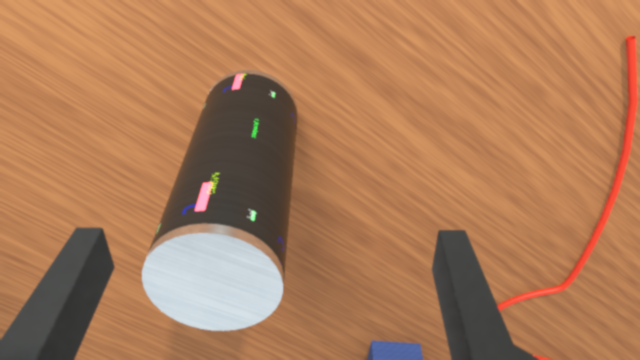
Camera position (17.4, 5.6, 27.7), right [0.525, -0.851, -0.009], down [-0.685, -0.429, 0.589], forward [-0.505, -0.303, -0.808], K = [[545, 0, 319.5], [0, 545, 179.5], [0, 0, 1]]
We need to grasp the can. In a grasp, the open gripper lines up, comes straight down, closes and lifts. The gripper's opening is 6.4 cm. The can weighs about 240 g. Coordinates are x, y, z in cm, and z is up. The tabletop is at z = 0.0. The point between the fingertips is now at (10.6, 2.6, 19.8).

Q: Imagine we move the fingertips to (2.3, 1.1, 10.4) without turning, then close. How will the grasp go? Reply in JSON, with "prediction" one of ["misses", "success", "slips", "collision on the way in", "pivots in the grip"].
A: {"prediction": "success"}

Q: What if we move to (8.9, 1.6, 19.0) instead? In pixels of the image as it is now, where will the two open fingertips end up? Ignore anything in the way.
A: (138, 283) and (417, 285)
